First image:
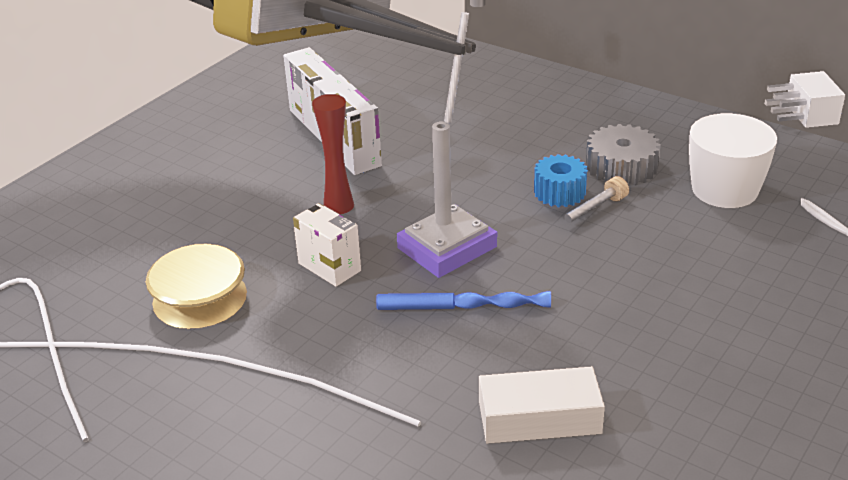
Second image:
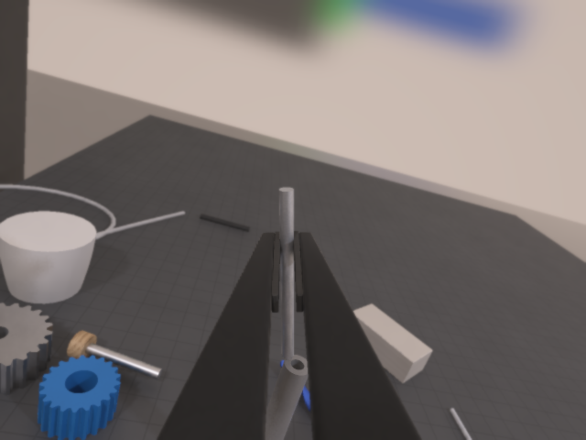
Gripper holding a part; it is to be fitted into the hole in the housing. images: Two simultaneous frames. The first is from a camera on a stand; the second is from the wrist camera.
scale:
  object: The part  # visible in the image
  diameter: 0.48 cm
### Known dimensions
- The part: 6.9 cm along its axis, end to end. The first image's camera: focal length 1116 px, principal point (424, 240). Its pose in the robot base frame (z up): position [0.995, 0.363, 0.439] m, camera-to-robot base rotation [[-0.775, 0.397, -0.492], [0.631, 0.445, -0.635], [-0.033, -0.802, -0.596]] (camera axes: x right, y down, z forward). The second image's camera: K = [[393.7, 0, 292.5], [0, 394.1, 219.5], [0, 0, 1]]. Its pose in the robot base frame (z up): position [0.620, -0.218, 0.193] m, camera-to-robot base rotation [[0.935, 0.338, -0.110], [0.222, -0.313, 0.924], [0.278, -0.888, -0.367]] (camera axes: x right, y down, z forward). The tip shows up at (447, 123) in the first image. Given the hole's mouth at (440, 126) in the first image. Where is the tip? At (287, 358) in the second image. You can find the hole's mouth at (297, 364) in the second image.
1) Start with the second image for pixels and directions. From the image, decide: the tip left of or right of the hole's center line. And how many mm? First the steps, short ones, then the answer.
Tip at (287, 358), hole at (297, 364)
Gap along the axis ≈ 0.3 mm
Pushed straight in, it lands at (287, 358)
Its miss has a component of 11.3 px left
Scale that way ≈ 2.6 px/mm
Offset = 11.3 / 2.6 = 4.3 mm
So: Left, 4.3 mm
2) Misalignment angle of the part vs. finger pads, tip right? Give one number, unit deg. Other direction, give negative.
0
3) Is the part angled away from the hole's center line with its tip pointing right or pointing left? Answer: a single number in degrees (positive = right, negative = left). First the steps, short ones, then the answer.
Tip at (287, 358)
50 mm back along its center line: (286, 241)
If it were straight, that would be at (327, 247)
The difference has a component of 39.9 px left
At about 2.92 px/mm, that's 39.9 / 2.92 = 13.7 mm
Its top leans asin(13.7 / 50) = 16° that way, so its tip points right
So: +16
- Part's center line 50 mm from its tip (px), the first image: (460, 44)
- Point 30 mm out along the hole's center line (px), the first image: (439, 82)
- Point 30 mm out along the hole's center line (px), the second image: (321, 301)
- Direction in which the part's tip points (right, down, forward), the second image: [0.00, 0.93, 0.38]
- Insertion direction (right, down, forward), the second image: [-0.28, 0.89, 0.37]
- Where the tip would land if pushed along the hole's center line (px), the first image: (447, 124)
